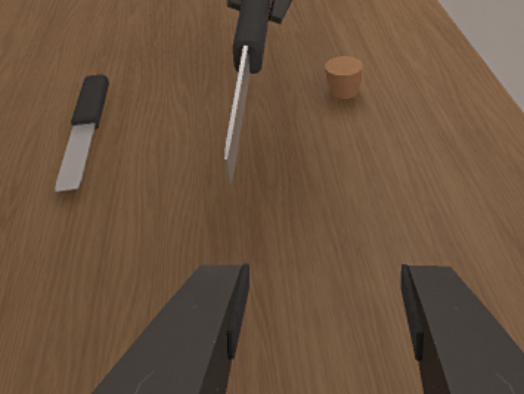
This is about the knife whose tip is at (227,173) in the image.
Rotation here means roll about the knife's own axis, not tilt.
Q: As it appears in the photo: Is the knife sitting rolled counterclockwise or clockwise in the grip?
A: counterclockwise

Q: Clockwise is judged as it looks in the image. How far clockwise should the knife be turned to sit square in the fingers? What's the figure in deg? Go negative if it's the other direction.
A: +20
